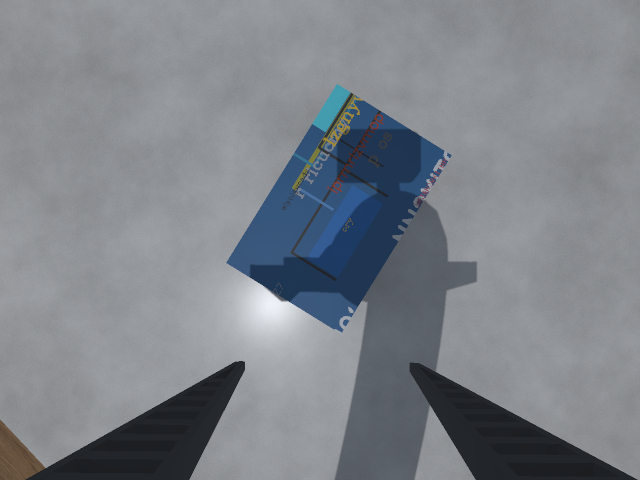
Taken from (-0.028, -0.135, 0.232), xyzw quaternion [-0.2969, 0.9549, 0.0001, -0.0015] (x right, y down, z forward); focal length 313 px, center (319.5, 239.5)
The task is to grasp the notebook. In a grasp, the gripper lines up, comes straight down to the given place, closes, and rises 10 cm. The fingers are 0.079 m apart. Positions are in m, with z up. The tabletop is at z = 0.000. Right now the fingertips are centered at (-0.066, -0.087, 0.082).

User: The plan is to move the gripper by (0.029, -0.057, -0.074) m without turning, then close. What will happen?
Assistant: A finger hits the notebook on the way in.

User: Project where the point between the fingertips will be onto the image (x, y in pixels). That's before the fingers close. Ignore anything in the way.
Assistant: (336, 236)

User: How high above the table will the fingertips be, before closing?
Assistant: 0.008 m
